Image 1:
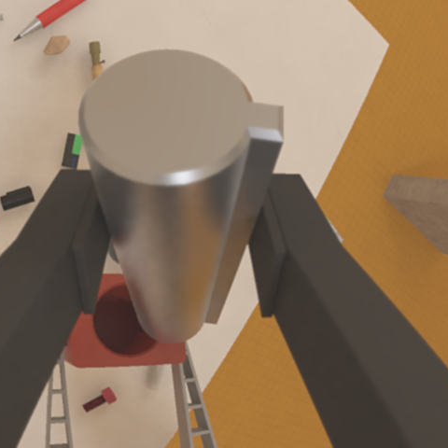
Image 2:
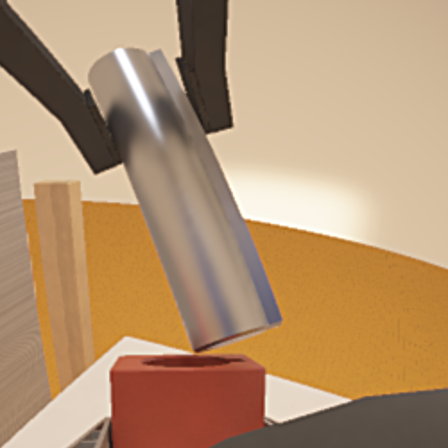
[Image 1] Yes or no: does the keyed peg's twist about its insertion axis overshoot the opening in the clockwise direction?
Yes
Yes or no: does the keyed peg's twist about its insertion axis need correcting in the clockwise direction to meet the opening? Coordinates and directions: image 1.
No
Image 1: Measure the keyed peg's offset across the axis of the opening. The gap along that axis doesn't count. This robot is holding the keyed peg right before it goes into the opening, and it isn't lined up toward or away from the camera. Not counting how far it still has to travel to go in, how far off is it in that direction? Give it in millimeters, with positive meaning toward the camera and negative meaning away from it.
-17.5 mm
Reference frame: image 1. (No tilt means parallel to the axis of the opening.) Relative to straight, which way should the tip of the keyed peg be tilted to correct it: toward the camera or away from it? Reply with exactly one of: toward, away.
toward
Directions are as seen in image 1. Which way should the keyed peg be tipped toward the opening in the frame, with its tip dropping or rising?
rising
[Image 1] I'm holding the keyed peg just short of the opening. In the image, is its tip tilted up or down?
Down
